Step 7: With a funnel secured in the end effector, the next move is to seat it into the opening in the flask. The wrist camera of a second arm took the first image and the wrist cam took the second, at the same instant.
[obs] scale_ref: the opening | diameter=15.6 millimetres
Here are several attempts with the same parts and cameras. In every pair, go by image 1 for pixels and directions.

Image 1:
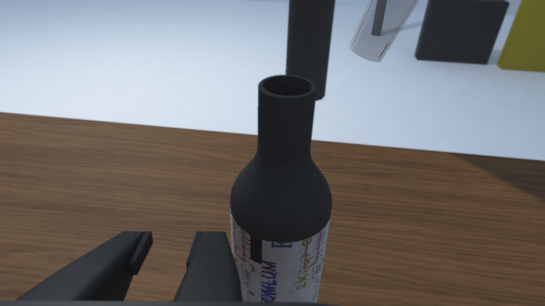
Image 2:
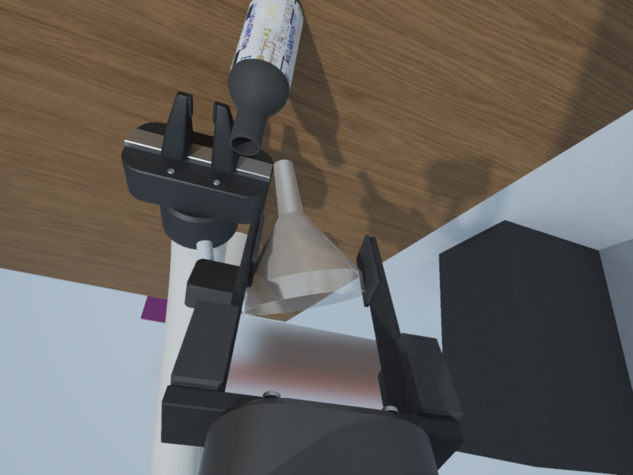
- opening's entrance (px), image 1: (287, 85)
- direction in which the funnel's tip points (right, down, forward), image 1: [-0.33, 0.74, 0.59]

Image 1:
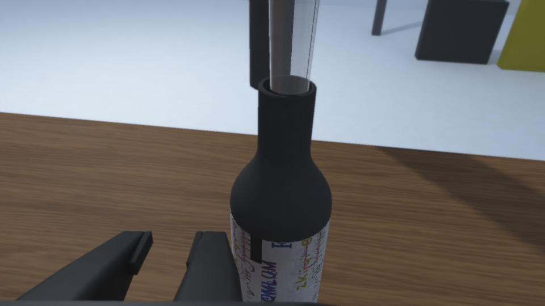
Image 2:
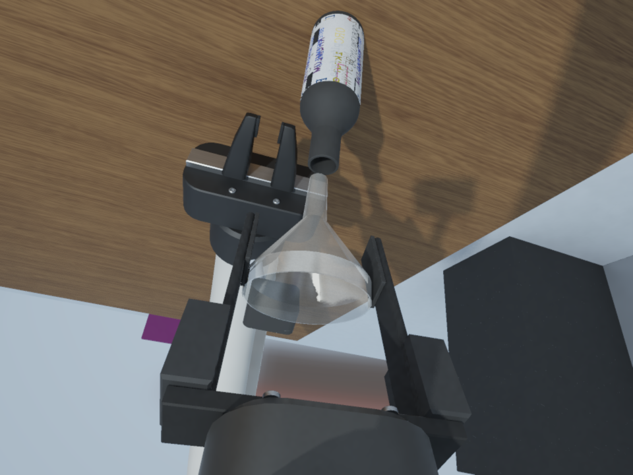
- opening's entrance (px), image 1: (287, 85)
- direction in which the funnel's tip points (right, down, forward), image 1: [-0.03, 0.88, 0.47]

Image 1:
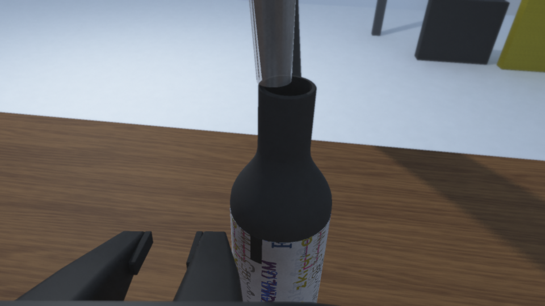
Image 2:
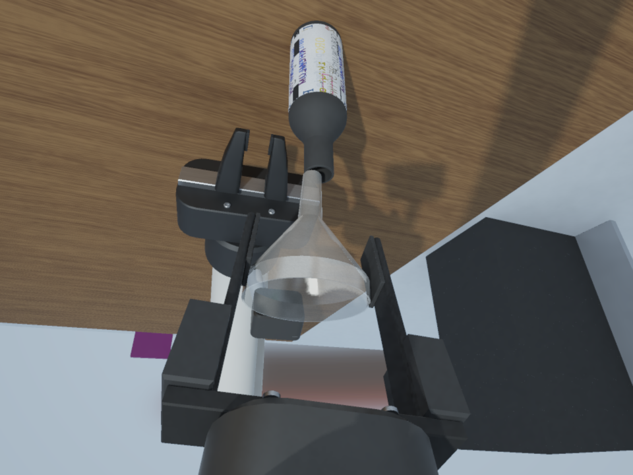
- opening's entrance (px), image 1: (287, 85)
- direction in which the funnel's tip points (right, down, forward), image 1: [0.03, 0.85, 0.53]

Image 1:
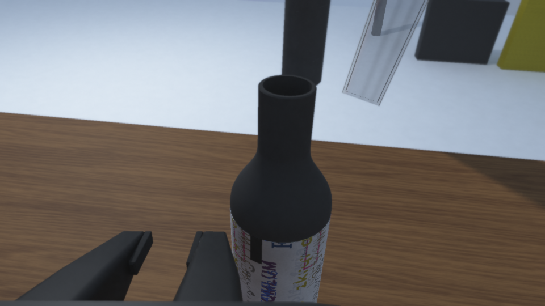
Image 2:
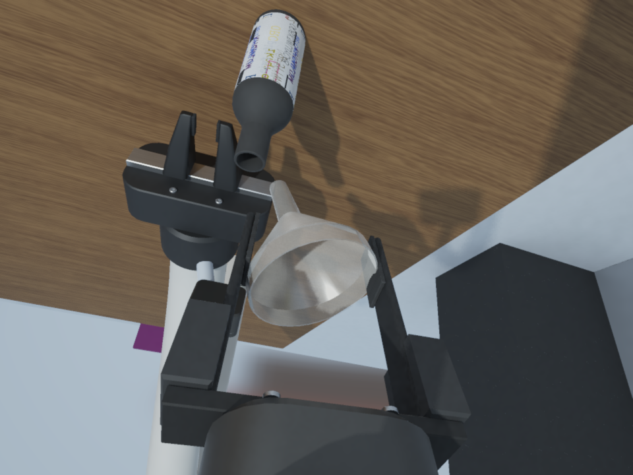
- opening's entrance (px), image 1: (287, 85)
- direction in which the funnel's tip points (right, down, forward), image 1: [-0.33, 0.92, 0.21]

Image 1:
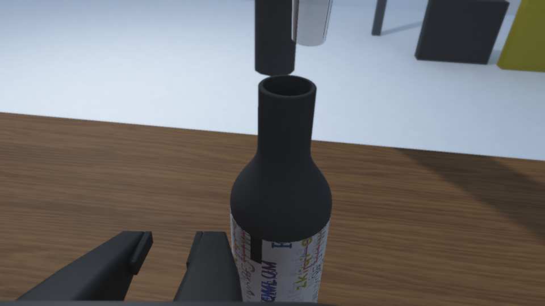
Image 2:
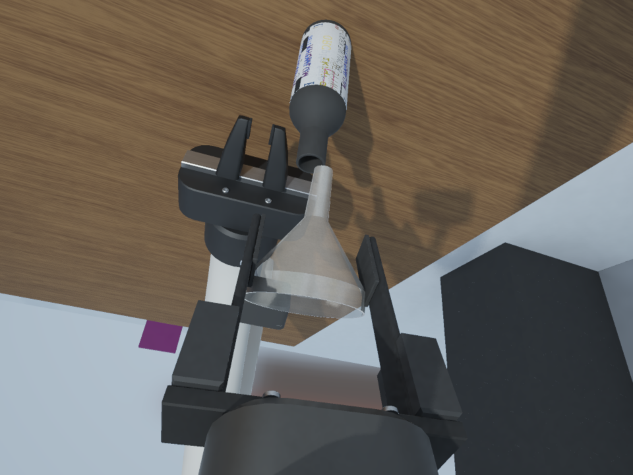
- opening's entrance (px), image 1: (287, 85)
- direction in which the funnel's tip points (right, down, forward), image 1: [-0.02, 0.72, 0.69]

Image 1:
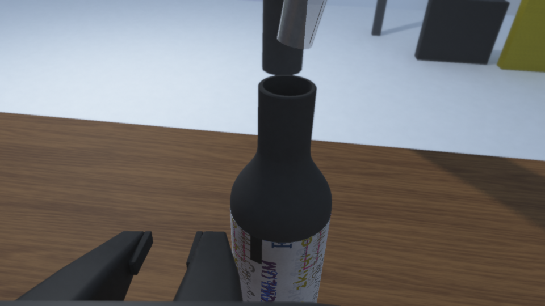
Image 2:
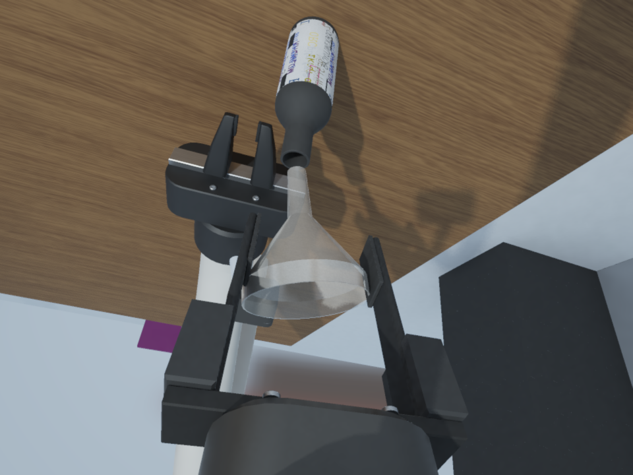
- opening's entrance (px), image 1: (287, 85)
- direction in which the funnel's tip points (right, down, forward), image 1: [-0.21, 0.81, 0.55]
